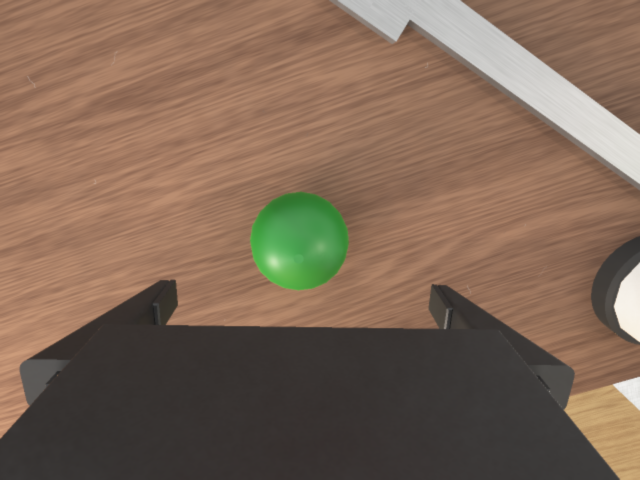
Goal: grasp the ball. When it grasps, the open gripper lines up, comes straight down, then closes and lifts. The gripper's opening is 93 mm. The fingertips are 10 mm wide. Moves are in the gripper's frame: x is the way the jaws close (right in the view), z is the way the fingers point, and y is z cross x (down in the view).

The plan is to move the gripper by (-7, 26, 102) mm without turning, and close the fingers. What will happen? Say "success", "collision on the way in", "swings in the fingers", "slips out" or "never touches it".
slips out

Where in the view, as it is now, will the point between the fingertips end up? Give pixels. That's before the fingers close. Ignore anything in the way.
(294, 259)

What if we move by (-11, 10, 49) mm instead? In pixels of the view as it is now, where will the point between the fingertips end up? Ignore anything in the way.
(281, 267)

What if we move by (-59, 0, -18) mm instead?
(121, 315)

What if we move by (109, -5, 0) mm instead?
(597, 286)
